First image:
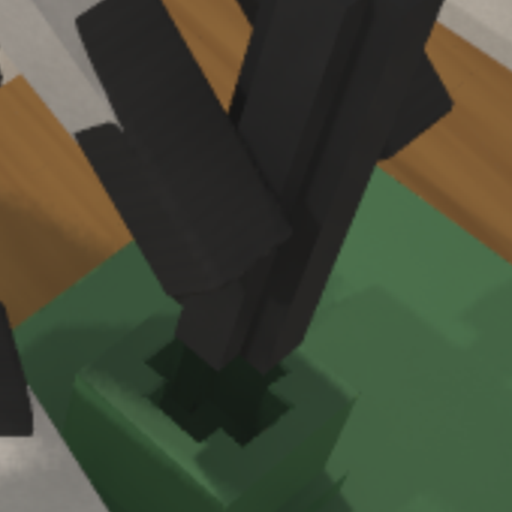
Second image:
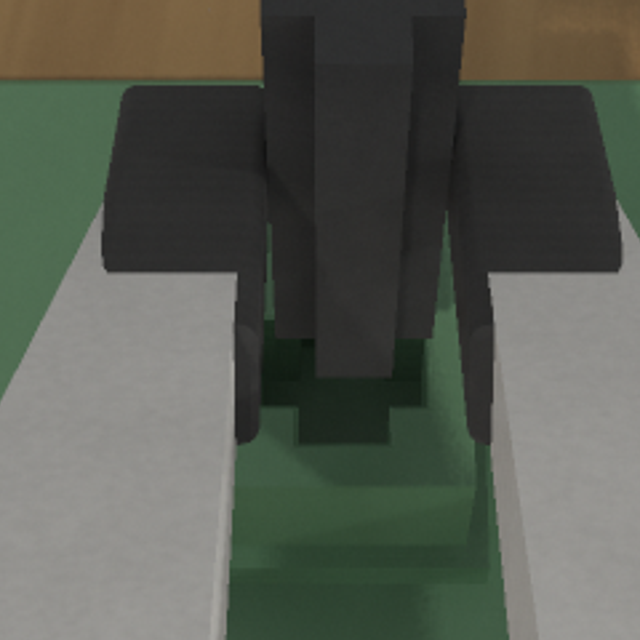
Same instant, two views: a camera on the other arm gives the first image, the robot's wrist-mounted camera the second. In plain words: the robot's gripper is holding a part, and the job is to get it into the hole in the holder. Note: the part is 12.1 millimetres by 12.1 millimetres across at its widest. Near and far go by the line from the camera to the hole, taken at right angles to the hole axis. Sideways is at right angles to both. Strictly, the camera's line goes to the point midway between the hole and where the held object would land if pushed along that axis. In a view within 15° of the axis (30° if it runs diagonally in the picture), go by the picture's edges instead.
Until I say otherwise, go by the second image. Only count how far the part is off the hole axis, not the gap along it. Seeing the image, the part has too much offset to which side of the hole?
The right
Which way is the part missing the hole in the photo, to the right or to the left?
It's missing it to the right.
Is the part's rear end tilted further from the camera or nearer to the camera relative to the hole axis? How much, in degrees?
0°
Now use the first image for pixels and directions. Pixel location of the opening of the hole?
x=217, y=382
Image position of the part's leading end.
x=236, y=320
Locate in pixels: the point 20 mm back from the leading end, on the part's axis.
x=279, y=198
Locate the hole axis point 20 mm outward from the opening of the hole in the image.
x=255, y=272
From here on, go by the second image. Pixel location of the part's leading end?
x=353, y=303
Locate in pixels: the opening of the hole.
x=343, y=361
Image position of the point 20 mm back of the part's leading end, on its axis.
x=356, y=194
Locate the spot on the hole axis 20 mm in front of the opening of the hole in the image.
x=345, y=266
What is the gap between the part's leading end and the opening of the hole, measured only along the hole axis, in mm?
12.5
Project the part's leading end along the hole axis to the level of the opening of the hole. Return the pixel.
x=352, y=360
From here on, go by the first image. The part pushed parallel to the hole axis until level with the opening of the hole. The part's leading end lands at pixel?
x=213, y=386
